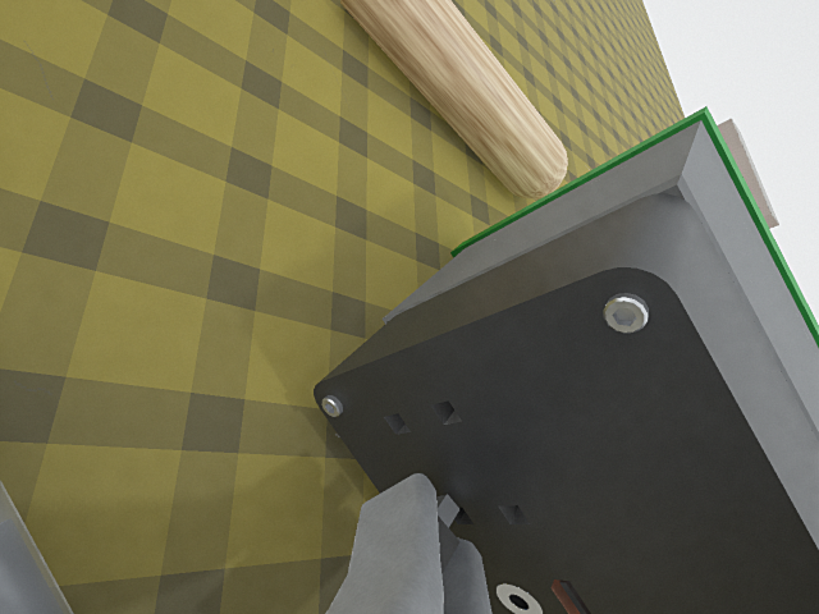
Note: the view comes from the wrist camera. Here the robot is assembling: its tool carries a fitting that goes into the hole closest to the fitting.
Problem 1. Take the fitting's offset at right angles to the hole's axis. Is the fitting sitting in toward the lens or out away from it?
in
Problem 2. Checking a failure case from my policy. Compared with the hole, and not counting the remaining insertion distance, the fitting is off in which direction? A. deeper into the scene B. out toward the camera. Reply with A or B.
B
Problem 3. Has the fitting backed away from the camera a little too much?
No
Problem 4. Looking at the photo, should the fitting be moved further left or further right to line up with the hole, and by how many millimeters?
Further right, 3 mm
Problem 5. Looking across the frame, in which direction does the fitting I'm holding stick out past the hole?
To the left.
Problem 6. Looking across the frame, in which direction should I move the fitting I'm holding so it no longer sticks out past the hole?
To the right.
